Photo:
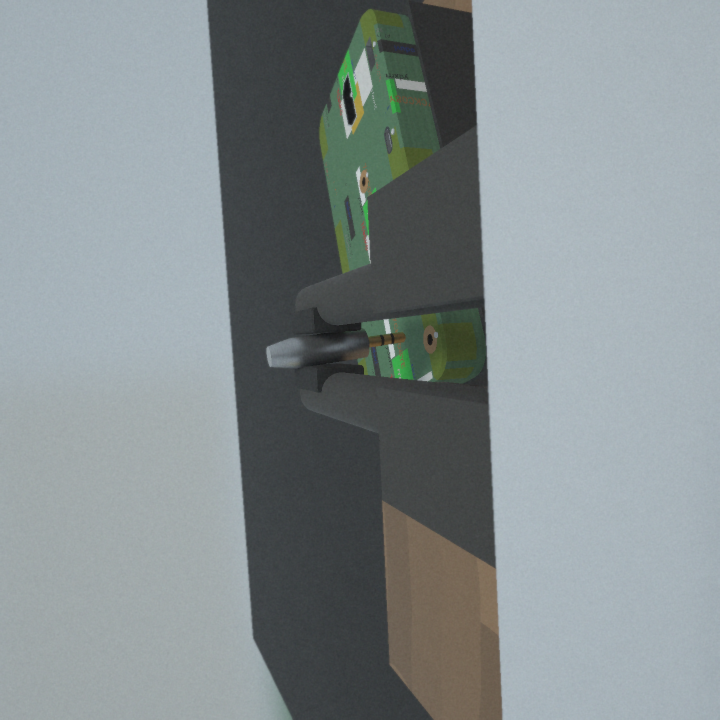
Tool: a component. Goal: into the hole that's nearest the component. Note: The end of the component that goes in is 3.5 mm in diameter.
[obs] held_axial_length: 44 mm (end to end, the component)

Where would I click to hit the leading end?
(404, 336)
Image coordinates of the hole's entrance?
(430, 339)
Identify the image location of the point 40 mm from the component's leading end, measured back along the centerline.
(283, 354)
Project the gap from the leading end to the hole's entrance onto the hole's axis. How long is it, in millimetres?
10.4 mm
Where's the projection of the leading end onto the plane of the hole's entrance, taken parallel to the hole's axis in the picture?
(432, 335)
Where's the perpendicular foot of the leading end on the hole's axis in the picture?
(401, 341)
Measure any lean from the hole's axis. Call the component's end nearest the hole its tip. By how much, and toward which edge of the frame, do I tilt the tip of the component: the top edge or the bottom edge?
5° toward the bottom edge
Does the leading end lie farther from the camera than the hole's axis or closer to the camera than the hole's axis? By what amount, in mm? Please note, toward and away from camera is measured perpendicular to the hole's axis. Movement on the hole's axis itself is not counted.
Closer, 1.7 mm
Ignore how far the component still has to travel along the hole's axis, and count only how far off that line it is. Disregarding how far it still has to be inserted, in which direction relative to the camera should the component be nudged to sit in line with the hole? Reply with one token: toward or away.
away
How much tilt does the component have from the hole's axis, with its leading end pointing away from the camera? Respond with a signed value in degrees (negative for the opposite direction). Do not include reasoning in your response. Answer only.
-1
